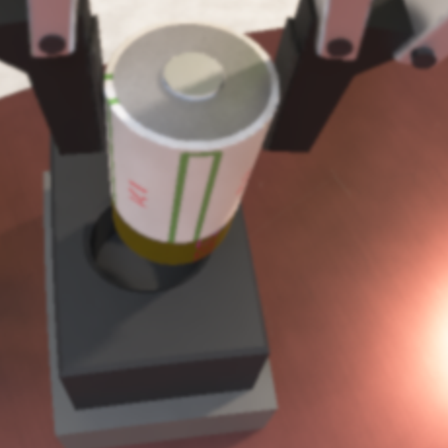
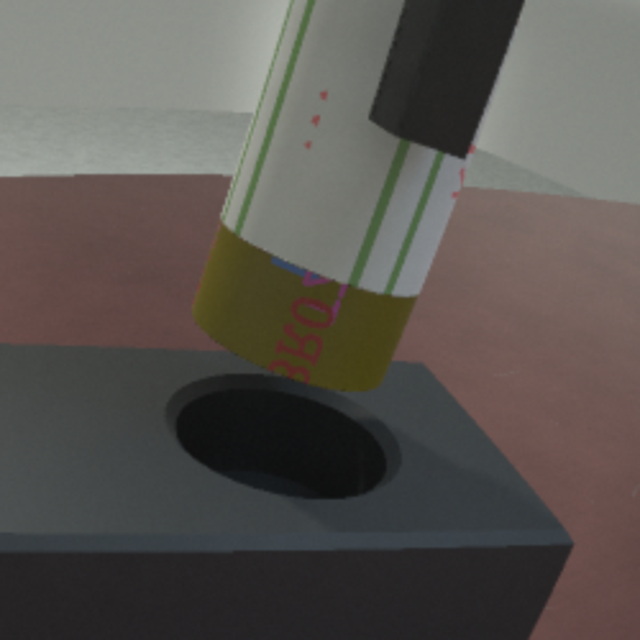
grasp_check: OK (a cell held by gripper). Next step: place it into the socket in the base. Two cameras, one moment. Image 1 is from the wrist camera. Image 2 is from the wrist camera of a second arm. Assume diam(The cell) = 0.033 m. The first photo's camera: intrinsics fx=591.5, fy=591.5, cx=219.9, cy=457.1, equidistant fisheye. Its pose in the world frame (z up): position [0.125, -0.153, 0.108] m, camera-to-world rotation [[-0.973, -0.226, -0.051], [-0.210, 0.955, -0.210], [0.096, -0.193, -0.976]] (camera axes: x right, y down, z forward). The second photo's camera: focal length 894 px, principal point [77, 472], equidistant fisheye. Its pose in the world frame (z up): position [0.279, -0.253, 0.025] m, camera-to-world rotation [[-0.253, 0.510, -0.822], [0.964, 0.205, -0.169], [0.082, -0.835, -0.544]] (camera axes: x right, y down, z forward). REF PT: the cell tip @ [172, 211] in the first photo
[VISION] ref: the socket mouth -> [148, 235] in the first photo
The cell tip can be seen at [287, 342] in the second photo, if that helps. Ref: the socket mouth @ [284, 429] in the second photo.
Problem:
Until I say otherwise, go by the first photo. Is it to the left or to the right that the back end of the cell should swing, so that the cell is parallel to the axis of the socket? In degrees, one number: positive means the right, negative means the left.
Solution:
-2

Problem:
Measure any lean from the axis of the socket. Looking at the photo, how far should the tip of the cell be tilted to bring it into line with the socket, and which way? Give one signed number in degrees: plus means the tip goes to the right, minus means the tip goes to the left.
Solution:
2°

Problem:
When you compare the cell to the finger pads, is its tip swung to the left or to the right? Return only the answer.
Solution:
left

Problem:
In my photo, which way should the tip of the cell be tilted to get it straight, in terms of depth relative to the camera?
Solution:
Toward the camera

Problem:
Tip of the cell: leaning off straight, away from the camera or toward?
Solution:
Away

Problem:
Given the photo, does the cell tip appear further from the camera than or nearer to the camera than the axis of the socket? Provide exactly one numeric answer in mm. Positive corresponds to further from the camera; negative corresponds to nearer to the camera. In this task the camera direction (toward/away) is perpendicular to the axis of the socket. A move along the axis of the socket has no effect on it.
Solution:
0.5
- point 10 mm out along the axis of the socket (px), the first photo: [147, 216]
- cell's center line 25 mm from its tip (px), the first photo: [178, 167]
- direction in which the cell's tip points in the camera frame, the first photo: [-0.14, 0.03, 0.99]
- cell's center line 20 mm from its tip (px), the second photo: [330, 227]
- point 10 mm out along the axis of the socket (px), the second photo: [297, 374]
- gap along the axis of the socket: 12.1 mm
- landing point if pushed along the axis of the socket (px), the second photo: [274, 408]
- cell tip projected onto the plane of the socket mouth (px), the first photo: [171, 234]

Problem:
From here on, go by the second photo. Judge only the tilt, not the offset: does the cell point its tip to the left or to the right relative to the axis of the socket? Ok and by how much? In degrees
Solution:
8° left

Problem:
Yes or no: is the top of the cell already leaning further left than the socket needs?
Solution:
no

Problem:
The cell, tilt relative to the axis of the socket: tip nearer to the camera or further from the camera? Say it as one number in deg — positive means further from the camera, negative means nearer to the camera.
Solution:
-5

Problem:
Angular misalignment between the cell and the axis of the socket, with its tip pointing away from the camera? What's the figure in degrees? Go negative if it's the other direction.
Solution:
-5
